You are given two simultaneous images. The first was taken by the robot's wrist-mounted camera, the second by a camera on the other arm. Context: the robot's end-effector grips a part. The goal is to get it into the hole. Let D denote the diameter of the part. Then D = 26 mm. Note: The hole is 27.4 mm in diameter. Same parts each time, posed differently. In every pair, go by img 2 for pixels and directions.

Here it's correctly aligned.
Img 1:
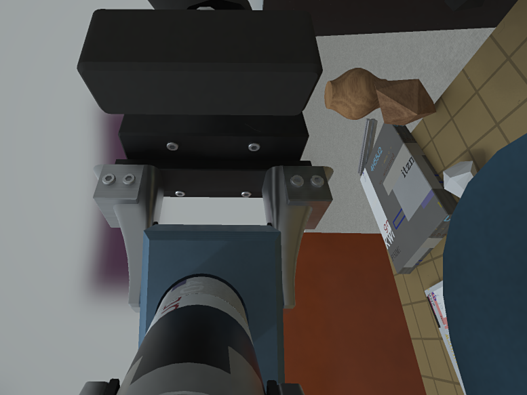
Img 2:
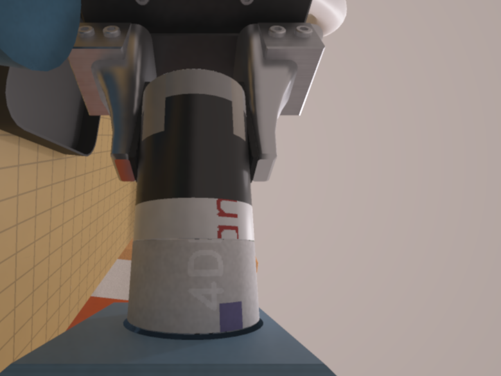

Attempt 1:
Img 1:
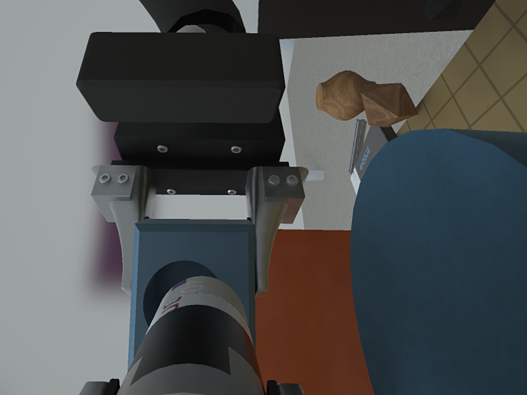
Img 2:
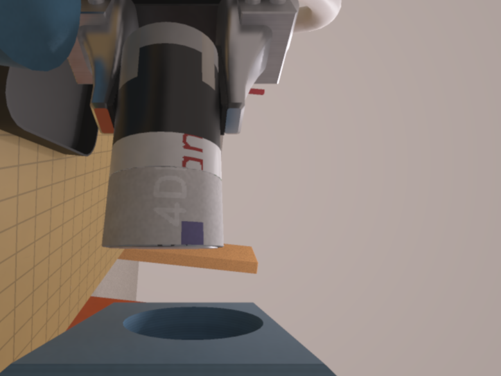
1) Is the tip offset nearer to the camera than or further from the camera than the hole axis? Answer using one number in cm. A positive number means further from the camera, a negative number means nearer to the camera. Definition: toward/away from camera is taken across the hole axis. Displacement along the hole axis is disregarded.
+0.09
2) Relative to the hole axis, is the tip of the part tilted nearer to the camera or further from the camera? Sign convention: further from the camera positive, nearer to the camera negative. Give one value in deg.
0
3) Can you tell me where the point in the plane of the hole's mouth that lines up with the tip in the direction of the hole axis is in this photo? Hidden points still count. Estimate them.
(161, 318)

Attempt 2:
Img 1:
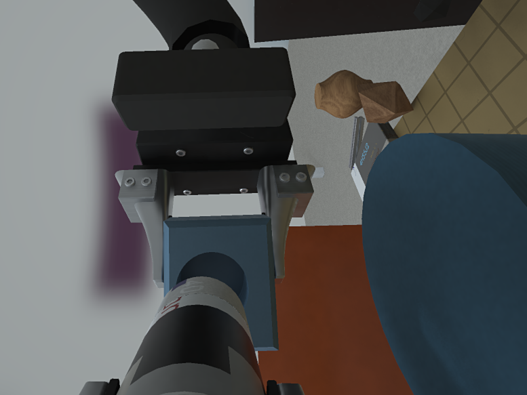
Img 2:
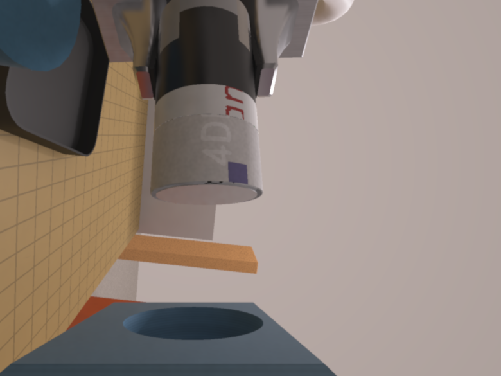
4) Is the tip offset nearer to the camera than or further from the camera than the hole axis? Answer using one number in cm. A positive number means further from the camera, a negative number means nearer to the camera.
+0.12
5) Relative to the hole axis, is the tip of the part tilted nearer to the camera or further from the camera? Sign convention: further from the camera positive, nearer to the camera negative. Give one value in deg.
0
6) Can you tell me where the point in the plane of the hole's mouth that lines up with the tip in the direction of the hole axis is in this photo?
(207, 318)

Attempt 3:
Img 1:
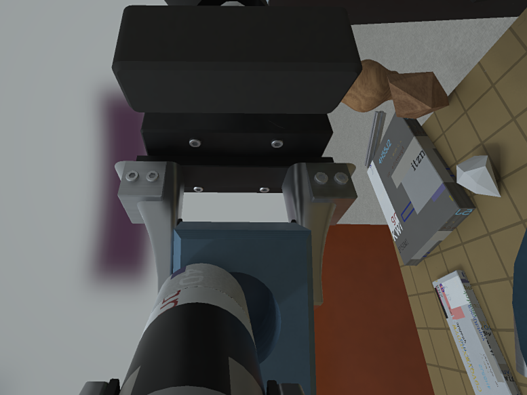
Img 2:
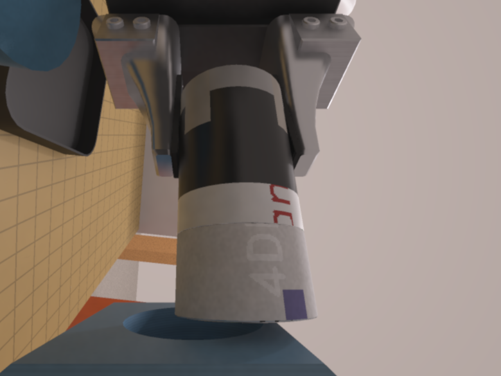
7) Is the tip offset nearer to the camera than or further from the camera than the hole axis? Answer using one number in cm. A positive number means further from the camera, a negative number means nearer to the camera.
-0.34
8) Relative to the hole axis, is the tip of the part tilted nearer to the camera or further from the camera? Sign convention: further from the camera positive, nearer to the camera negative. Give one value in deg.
-6
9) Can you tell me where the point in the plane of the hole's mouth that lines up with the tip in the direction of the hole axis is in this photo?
(244, 324)
